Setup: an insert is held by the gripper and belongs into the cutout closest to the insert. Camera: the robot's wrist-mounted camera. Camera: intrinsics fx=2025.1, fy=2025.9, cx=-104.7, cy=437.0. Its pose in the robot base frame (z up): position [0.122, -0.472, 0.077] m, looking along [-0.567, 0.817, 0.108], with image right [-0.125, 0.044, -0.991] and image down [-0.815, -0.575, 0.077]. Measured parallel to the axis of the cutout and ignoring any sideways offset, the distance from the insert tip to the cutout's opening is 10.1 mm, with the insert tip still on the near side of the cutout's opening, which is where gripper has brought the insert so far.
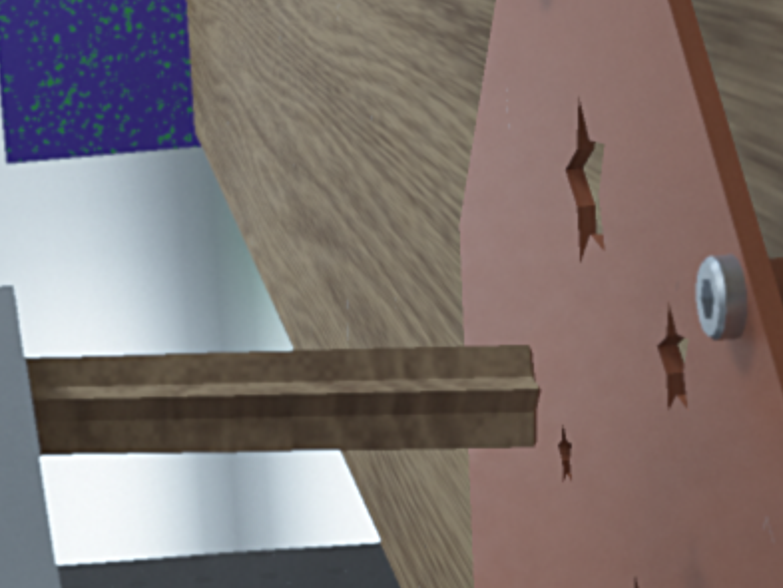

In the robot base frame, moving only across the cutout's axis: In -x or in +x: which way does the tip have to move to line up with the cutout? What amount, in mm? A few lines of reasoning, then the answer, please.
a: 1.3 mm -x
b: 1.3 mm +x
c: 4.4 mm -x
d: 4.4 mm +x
Move down in the image ≈ -2.1 mm, along [-0.82, -0.57, 0.00]
Move away from the camera ≈ -4.7 mm, along [-0.57, 0.82, 0.00]
x: -2.1 × -0.82 + -4.7 × -0.57 = 4.4 mm
Answer: d

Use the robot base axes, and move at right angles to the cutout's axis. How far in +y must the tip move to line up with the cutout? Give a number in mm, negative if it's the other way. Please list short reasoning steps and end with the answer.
Move down in the image ≈ -2.1 mm, along [-0.82, -0.57, 0.00]
Move away from the camera ≈ -4.7 mm, along [-0.57, 0.82, 0.00]
y: -2.1 × -0.57 + -4.7 × 0.82 = -2.7 mm
Answer: -2.7

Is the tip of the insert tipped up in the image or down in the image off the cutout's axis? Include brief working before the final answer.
Tip at [531, 398]
30 mm back along its center line: [159, 406]
If it were straight, that would be at [160, 427]
The difference has a component of 21.0 px up in the image
At about 12.08 px/mm, that's 21.0 / 12.08 = 1.7 mm
Its rear end leans asin(1.7 / 30) = 3° that way, so its tip points down in the image
Answer: down

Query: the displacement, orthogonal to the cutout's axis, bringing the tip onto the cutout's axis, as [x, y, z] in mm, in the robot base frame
[4.4, -2.7, 0.0]

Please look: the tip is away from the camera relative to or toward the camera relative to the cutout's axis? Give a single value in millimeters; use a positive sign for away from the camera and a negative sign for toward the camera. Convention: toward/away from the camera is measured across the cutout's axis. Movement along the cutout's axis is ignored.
4.7

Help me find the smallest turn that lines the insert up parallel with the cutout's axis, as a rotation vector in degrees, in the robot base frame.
[2, -2, 0]

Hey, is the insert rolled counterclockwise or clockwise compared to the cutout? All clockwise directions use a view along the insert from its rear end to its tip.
clockwise

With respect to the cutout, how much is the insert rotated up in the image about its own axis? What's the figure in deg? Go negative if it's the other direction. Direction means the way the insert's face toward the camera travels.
-9

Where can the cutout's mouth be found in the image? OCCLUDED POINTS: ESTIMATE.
[673, 361]

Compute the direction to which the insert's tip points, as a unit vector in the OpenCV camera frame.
[0.99, -0.02, -0.11]

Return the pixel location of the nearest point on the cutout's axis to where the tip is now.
[542, 372]

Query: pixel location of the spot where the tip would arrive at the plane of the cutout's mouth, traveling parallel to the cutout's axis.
[659, 389]
